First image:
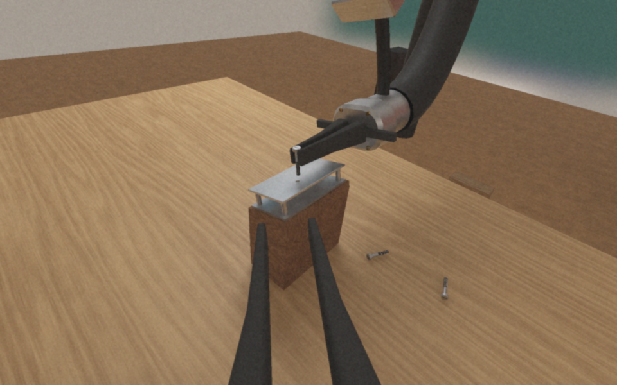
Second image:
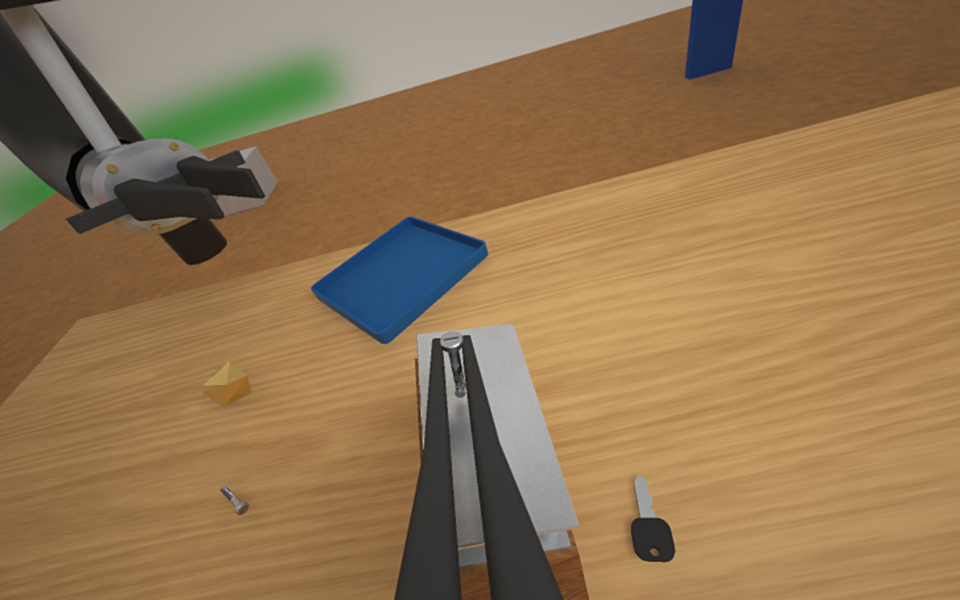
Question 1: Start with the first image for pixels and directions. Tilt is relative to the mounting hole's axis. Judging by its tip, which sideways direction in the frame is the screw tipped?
Left
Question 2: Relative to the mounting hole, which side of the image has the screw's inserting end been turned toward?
Left
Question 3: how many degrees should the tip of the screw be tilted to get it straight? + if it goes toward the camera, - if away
+4.4°
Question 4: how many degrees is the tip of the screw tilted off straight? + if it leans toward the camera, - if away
-4.4°
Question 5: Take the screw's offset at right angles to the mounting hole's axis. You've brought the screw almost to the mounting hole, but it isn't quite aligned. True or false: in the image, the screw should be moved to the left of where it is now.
True
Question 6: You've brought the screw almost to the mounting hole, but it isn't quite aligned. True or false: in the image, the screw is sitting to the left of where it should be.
False
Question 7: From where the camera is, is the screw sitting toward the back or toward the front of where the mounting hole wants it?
back
